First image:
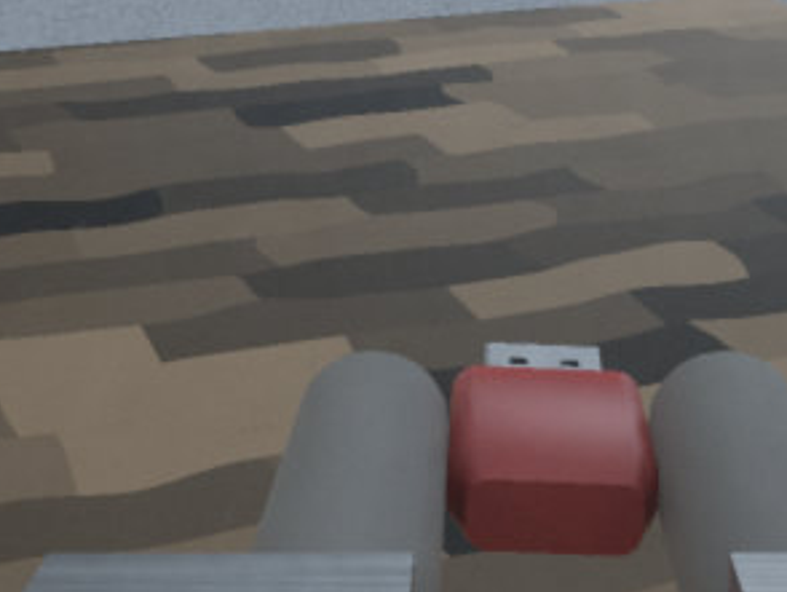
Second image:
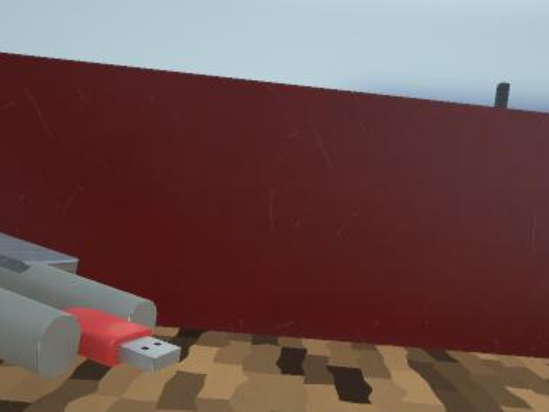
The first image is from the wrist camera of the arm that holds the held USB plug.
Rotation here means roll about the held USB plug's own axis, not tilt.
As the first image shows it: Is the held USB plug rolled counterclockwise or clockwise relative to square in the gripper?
Clockwise
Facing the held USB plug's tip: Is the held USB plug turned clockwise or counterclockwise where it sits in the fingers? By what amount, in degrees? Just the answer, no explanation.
Counterclockwise, 3°
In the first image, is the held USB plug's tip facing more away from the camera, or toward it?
Away
